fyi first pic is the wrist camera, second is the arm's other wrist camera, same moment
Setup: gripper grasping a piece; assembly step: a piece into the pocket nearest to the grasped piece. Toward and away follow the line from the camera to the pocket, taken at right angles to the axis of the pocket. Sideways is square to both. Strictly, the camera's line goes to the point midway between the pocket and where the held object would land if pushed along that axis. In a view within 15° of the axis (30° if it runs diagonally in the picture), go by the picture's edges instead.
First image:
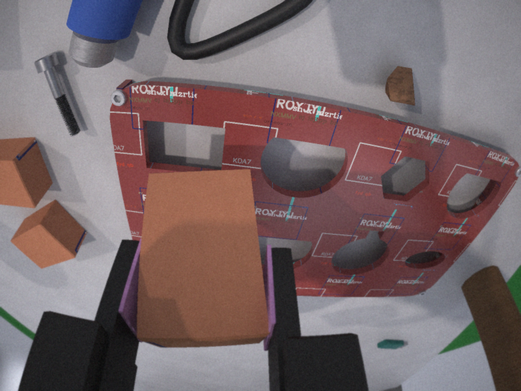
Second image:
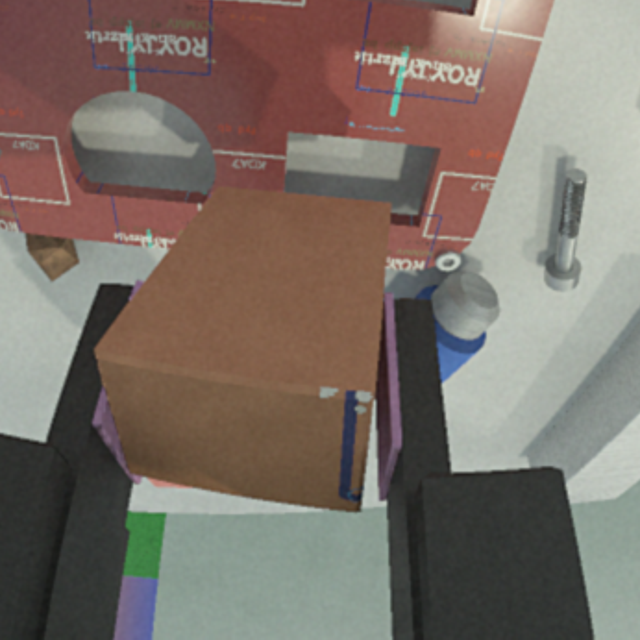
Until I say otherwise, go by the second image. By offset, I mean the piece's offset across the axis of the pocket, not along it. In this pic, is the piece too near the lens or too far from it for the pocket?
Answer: Too near

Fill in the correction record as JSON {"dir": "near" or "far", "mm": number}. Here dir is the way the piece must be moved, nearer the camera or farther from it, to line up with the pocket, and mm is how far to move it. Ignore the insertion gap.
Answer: {"dir": "far", "mm": 2.1}

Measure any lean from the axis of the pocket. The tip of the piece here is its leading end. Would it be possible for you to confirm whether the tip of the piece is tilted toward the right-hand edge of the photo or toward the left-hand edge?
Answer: It is tilted toward the right-hand edge.

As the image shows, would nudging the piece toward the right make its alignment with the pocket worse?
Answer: No

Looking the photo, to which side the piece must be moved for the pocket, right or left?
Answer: Right

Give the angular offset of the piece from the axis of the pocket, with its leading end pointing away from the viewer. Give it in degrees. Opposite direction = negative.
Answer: 15.5

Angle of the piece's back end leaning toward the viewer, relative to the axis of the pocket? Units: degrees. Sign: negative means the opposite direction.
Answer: 15.5

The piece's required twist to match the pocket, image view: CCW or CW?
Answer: CW

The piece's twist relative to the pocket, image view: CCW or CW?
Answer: CCW
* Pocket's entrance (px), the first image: (182, 149)
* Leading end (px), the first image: (201, 189)
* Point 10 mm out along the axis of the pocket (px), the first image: (177, 162)
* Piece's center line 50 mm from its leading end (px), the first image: (206, 339)
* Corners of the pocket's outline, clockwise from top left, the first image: (142, 120), (225, 128), (220, 176), (146, 167)
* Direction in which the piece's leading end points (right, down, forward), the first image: [-0.11, -0.83, 0.55]
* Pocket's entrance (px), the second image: (358, 182)
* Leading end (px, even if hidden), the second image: (302, 246)
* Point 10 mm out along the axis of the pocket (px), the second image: (359, 211)
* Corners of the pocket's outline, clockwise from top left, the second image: (288, 132), (441, 147), (419, 227), (281, 215)
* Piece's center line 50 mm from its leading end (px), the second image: (234, 438)
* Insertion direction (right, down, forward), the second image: [-0.05, -0.63, 0.78]
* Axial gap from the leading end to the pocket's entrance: 23.0 mm
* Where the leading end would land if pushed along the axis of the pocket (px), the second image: (307, 174)
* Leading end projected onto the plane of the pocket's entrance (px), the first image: (210, 154)
